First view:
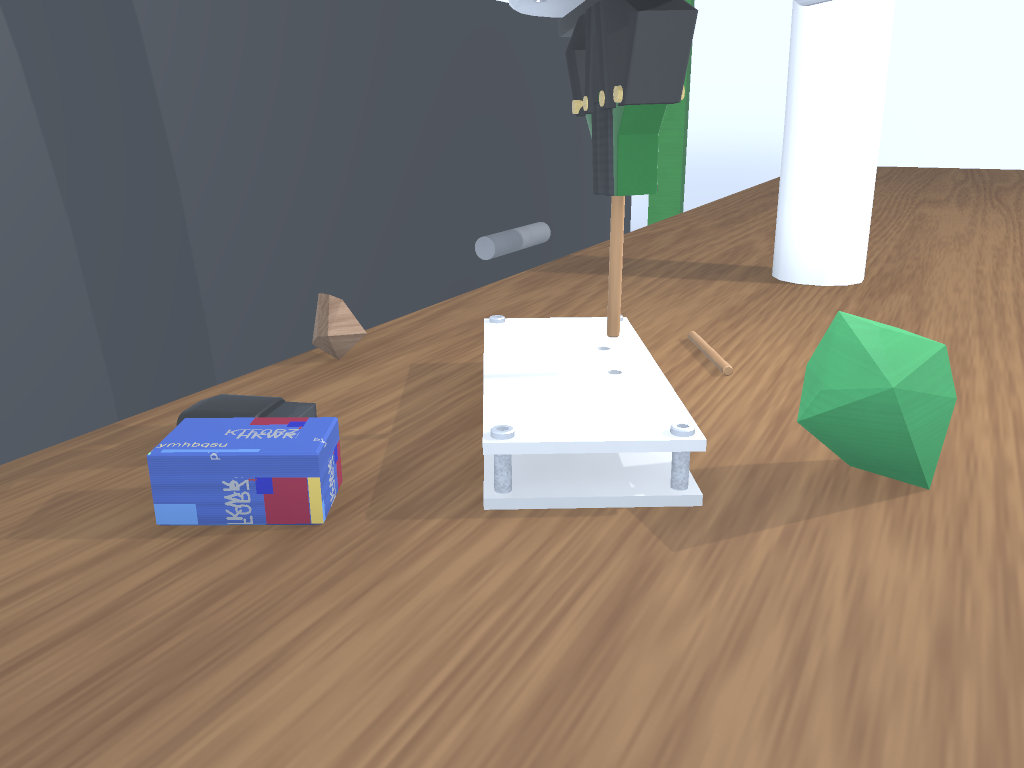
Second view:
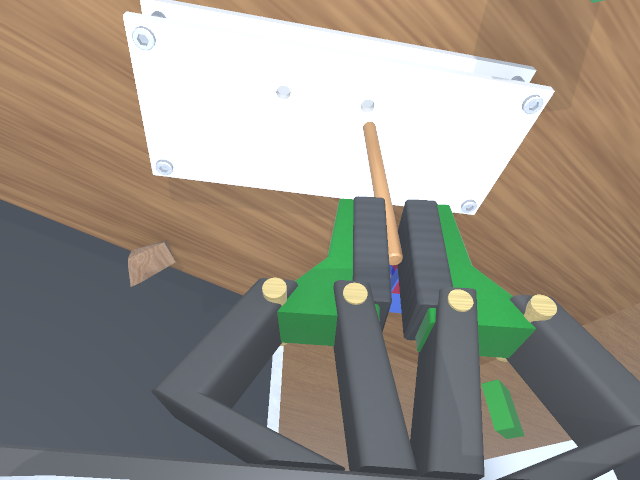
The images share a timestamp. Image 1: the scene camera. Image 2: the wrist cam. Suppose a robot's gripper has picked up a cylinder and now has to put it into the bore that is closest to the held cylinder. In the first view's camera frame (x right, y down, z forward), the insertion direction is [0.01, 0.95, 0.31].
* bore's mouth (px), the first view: [614, 372]
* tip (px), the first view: [613, 336]
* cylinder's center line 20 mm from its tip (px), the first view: [615, 277]
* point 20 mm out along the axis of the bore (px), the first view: [616, 315]
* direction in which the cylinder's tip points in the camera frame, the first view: [0.00, 0.95, 0.31]
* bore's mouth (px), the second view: [367, 106]
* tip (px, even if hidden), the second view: [369, 126]
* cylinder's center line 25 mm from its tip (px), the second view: [377, 172]
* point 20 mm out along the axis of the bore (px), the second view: [373, 136]
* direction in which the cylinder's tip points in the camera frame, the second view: [-0.01, -0.74, 0.68]
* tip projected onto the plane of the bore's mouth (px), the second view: [365, 107]
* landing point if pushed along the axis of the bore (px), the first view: [612, 371]
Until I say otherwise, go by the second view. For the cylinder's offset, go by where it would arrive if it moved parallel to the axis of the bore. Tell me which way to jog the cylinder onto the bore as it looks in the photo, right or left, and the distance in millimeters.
Right, 0.7 millimeters
